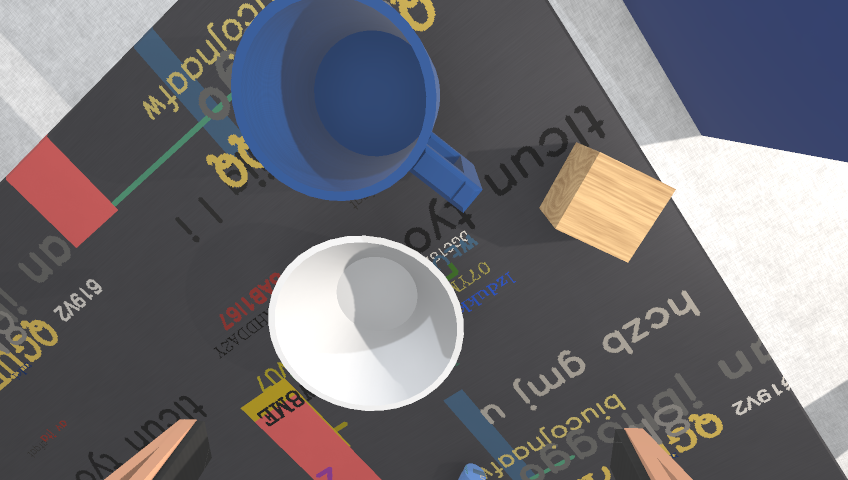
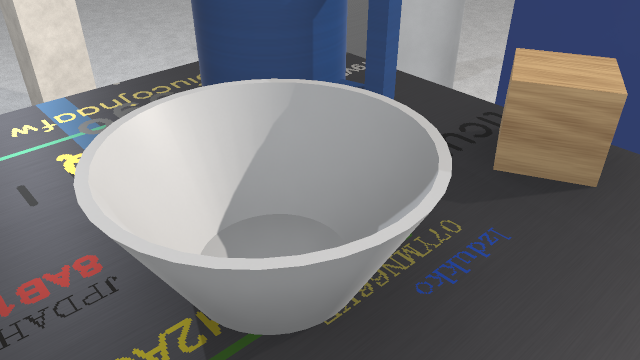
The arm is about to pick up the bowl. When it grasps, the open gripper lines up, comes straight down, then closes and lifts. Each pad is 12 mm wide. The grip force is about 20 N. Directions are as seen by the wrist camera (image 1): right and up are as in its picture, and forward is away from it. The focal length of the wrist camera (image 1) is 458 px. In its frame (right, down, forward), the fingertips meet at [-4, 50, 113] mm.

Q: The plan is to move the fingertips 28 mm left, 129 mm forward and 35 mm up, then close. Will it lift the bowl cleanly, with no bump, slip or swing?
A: Yes

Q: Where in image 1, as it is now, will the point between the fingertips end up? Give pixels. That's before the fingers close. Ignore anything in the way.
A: [362, 268]

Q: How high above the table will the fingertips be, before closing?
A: 35 mm
